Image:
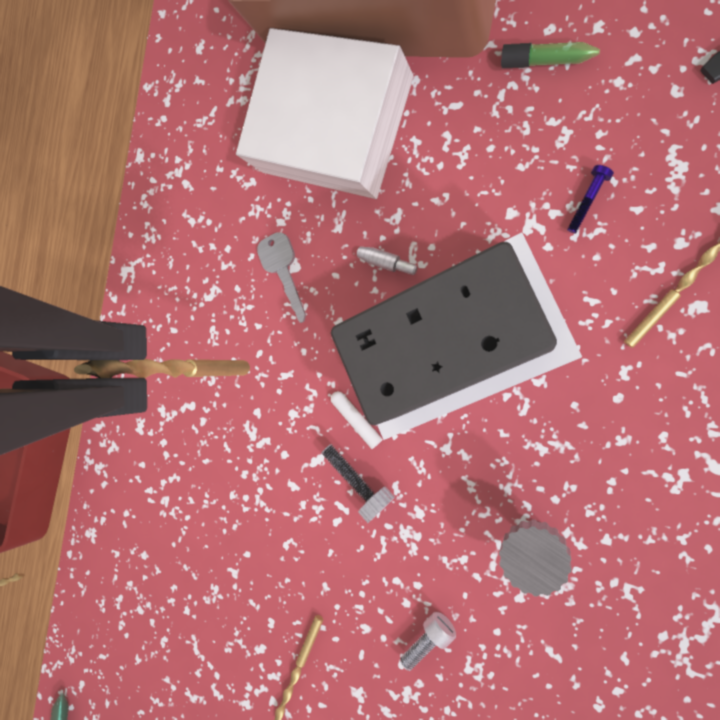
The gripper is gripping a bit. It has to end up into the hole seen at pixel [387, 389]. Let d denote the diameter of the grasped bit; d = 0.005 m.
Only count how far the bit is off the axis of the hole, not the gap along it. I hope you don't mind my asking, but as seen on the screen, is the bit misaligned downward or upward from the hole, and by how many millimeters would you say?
Upward, 11 mm
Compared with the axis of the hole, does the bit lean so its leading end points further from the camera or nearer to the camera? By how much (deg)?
0°
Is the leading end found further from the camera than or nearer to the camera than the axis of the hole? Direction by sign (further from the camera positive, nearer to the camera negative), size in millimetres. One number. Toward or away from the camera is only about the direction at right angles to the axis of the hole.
35
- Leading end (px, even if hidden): (244, 367)
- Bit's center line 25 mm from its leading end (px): (199, 368)
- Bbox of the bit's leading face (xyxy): [238, 361, 249, 373]
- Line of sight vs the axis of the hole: 16°
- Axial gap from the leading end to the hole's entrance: 46 mm
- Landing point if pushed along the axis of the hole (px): (302, 367)
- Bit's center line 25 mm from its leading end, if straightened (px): (199, 368)
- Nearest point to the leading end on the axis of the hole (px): (346, 395)
